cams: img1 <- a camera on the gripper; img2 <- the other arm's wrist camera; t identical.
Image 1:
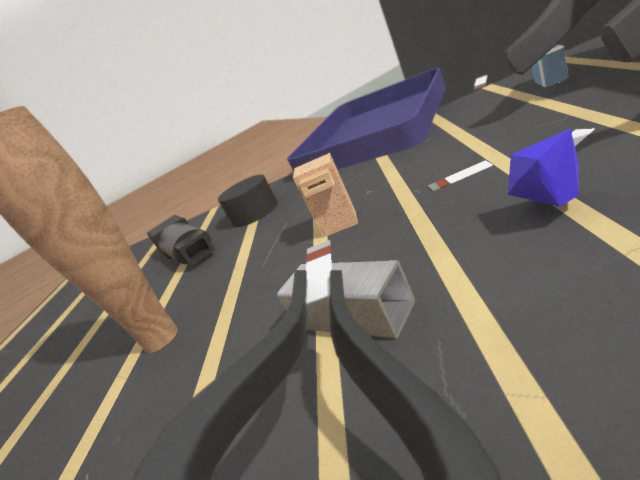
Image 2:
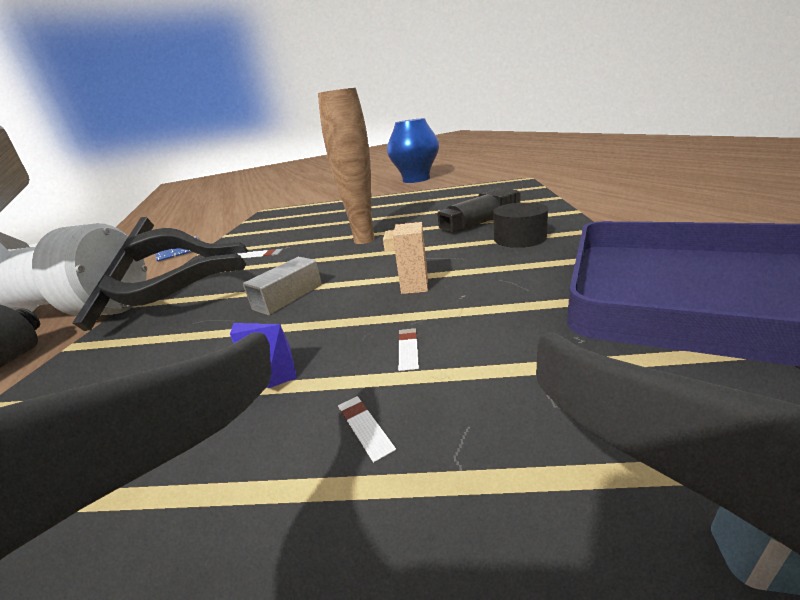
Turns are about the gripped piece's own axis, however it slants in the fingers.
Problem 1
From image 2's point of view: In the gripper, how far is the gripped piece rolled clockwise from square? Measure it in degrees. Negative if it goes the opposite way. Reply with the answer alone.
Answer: +24
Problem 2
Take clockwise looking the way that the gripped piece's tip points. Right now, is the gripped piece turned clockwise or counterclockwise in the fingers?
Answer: Counterclockwise
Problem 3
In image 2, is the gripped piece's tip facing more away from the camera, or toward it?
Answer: Toward
